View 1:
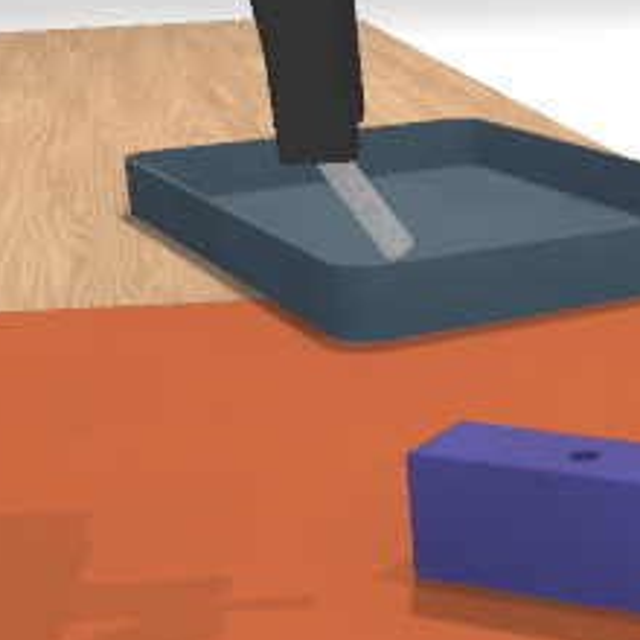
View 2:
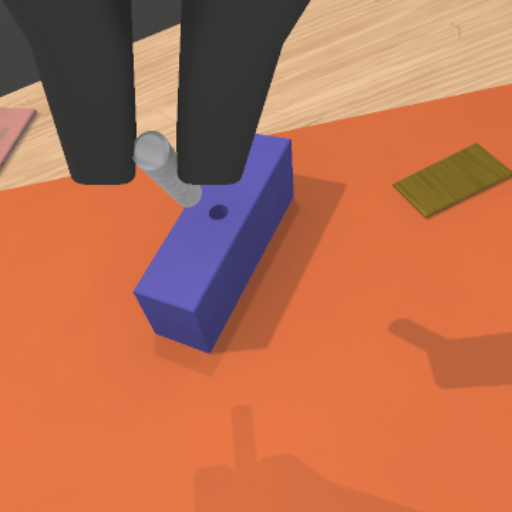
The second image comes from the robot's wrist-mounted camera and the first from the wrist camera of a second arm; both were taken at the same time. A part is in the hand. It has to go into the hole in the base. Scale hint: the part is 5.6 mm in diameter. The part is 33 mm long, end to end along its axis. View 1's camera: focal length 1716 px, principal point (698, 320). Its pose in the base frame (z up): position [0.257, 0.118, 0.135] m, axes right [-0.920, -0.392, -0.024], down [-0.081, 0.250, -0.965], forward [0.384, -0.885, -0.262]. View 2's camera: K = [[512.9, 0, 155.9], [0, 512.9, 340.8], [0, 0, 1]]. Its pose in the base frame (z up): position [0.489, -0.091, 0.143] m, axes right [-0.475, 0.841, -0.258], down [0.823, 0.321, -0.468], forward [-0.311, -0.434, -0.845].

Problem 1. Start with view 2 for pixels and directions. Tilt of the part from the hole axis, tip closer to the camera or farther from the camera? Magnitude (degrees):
Farther, 32.4°
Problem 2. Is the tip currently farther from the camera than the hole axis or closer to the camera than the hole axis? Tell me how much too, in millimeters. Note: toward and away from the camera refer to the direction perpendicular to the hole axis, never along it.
Closer, 30.7 mm
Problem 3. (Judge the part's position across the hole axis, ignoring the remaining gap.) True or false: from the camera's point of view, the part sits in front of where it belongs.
True
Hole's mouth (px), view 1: (584, 456)
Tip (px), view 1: (403, 253)
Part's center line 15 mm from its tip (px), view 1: (352, 186)
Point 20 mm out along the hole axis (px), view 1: (580, 354)
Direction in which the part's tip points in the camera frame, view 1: [0.56, 0.79, 0.26]
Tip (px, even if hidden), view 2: (188, 194)
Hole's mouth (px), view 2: (218, 212)
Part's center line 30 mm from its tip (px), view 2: (154, 154)
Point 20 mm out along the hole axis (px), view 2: (206, 161)
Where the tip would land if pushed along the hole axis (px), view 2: (219, 299)
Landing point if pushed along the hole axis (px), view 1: (418, 463)
